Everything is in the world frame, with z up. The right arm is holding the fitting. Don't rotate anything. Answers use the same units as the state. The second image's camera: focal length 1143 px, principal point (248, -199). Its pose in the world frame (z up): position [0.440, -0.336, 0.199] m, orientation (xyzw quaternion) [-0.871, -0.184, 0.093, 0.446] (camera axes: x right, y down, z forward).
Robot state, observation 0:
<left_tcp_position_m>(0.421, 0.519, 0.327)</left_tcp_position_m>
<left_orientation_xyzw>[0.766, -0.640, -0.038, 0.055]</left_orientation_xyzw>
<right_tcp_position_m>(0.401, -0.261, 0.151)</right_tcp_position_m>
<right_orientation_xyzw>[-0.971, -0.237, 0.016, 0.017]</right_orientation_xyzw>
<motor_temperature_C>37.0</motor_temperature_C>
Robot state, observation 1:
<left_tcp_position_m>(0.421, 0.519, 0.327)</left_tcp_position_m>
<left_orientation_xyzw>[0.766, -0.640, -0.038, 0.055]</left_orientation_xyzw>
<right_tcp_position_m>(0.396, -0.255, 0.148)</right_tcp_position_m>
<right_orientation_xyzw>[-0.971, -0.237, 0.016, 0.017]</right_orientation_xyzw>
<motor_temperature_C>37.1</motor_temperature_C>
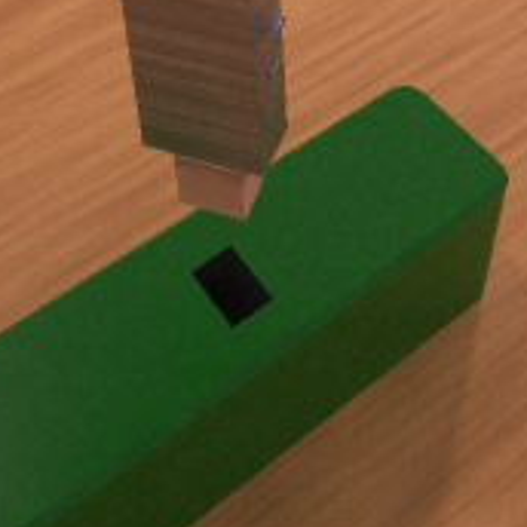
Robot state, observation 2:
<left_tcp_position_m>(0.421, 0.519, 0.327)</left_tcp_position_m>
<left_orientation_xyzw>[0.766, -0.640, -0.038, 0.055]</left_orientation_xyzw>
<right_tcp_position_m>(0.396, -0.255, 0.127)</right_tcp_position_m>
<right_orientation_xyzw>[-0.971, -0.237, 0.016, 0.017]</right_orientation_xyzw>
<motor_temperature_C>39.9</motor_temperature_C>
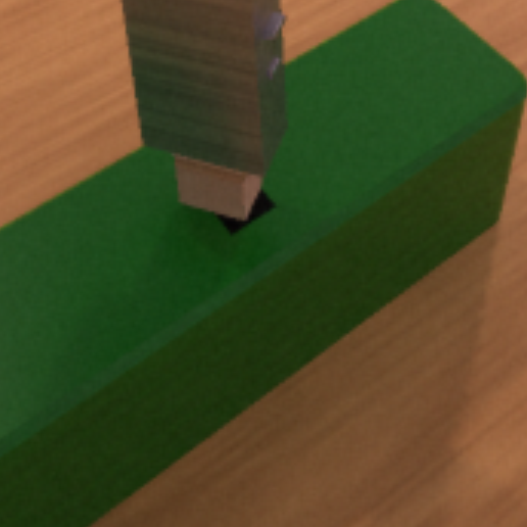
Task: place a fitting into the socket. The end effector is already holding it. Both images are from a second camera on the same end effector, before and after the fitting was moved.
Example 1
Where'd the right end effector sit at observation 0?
(0.401, -0.261, 0.151)
